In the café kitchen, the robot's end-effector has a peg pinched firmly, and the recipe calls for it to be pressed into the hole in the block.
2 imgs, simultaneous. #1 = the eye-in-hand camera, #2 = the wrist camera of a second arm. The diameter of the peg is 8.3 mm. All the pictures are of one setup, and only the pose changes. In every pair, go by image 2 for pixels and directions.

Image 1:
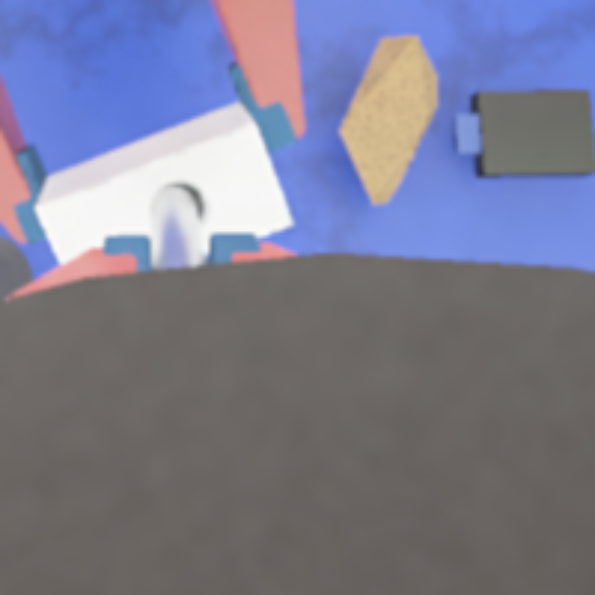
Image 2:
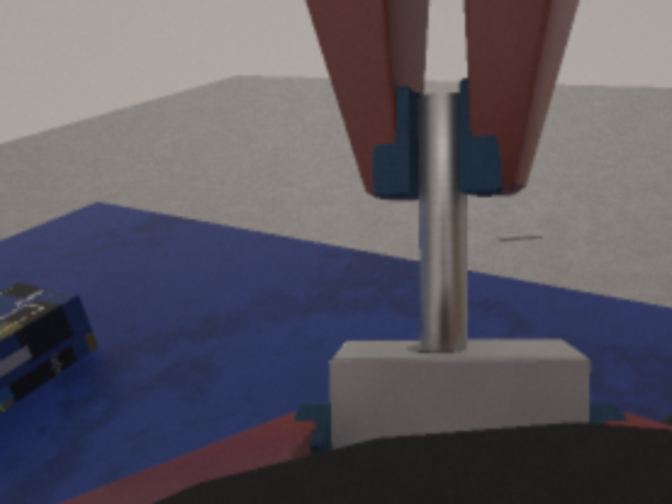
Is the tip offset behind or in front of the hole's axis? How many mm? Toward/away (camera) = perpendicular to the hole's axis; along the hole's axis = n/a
In front, 1 mm
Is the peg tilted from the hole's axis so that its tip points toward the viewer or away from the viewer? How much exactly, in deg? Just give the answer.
0.0°
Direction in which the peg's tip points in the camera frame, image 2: [0.02, 0.99, 0.13]

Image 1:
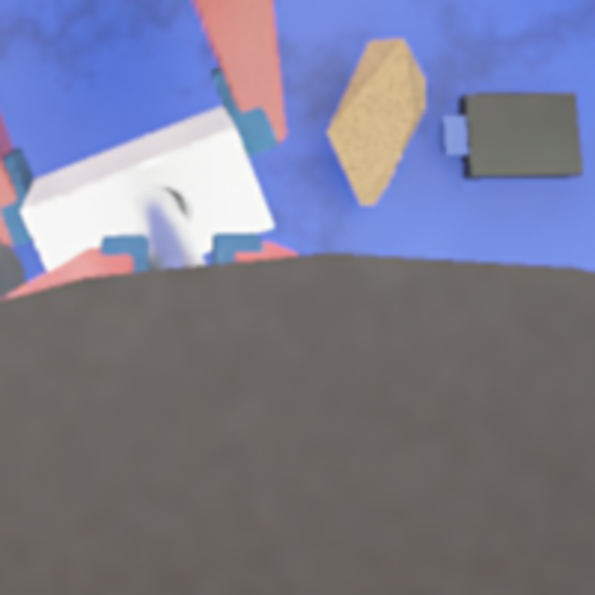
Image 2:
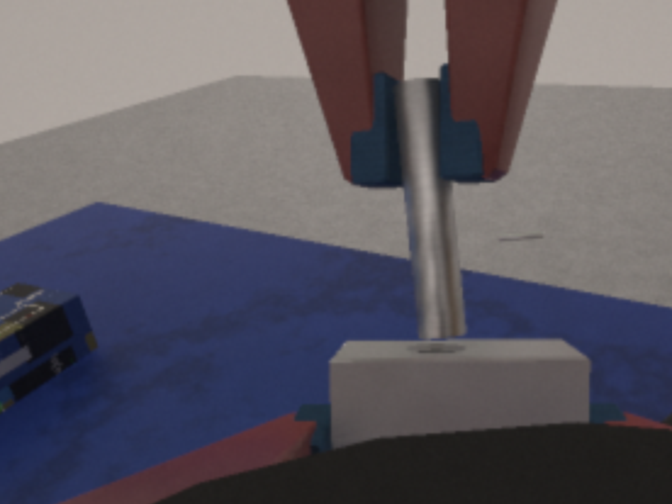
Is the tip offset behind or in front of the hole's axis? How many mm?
In front, 2 mm
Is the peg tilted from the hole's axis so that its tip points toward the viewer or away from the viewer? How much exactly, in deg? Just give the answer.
Toward, 1.8°
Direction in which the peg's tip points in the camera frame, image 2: [0.11, 0.99, 0.09]

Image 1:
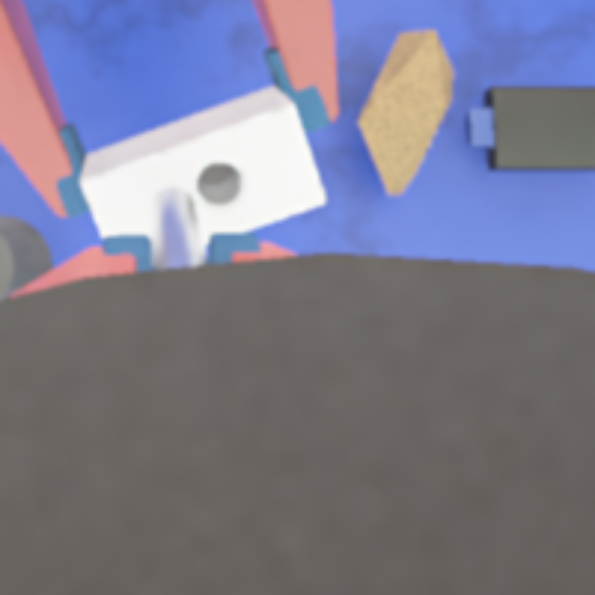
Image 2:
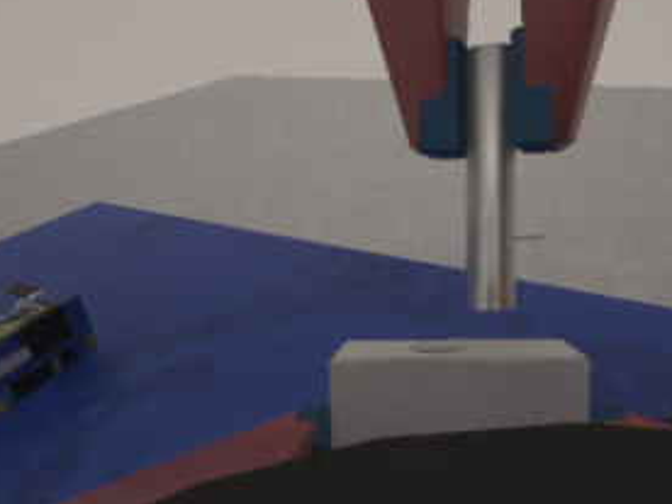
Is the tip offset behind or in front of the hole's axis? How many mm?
In front, 1 mm
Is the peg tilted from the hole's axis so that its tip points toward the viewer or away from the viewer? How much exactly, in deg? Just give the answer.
0.0°
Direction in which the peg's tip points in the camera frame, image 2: [0.02, 0.99, 0.13]

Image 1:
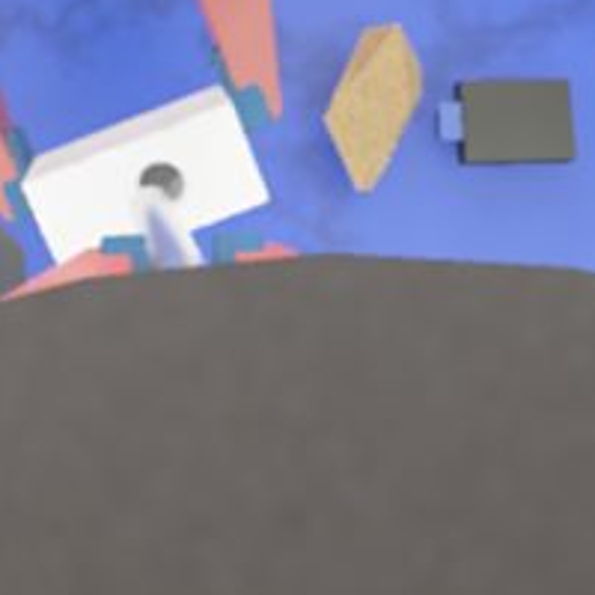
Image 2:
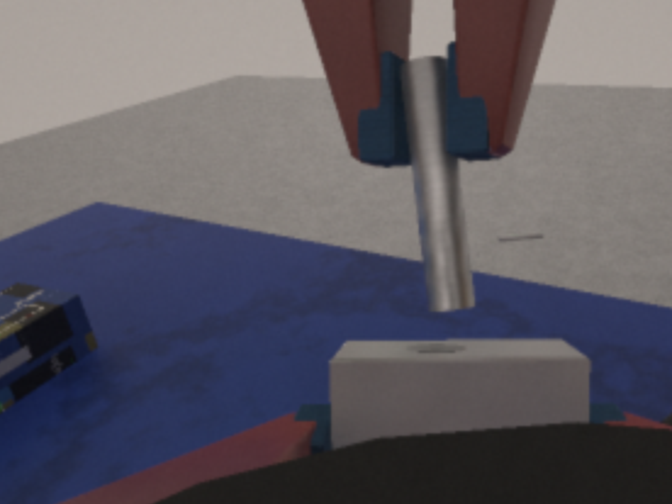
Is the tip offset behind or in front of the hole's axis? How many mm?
Behind, 1 mm
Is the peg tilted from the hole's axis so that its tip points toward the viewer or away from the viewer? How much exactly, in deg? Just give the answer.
Toward, 2.6°
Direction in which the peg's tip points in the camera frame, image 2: [0.12, 0.99, 0.08]

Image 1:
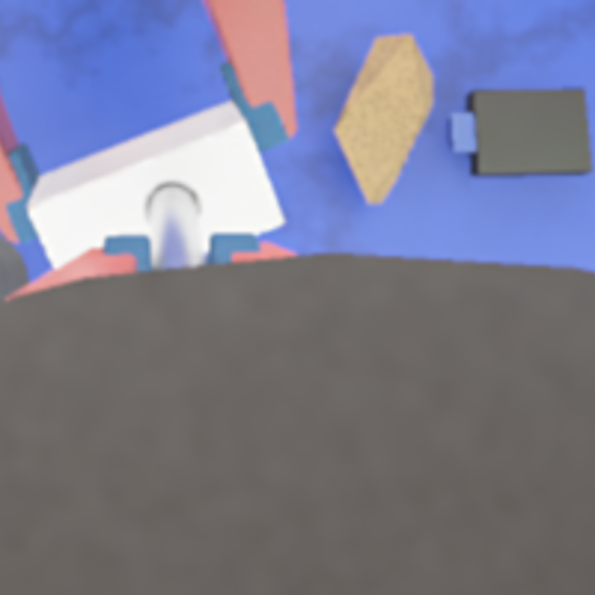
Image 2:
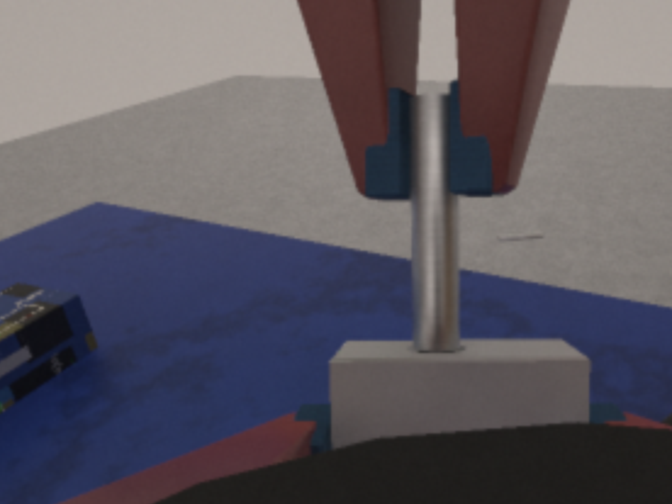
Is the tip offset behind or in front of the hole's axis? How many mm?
0 mm
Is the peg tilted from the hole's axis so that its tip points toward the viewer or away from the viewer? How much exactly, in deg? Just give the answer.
0.0°
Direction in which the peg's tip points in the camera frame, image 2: [0.02, 0.99, 0.13]

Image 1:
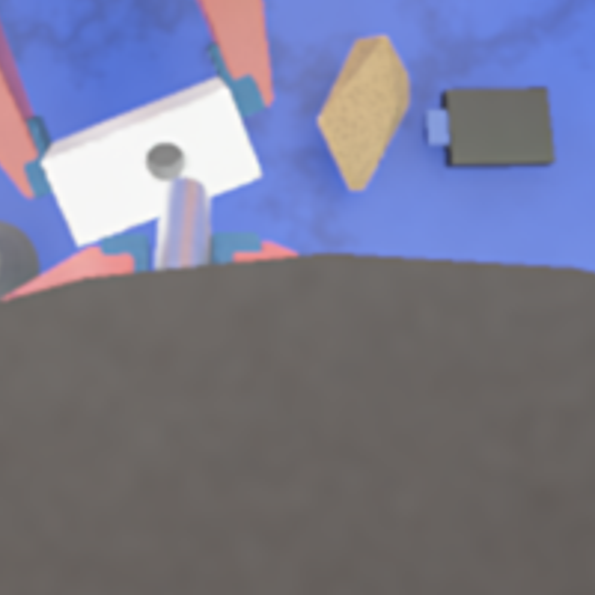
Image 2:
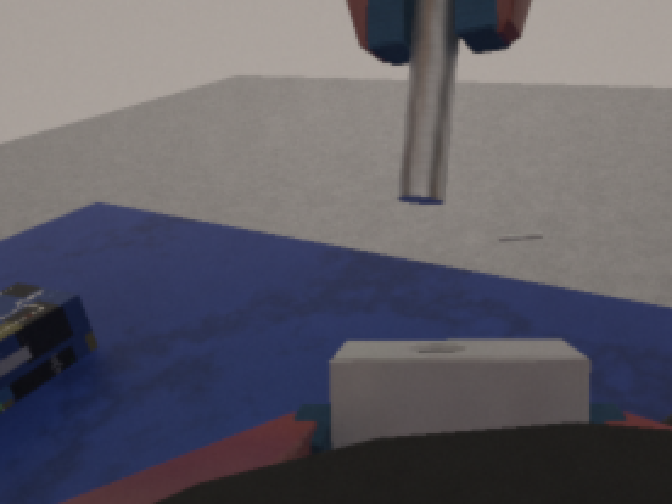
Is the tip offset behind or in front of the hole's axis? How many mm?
Behind, 2 mm
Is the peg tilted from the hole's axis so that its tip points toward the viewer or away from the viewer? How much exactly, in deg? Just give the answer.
Toward, 5.1°
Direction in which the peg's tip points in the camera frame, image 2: [-0.09, 0.99, 0.05]
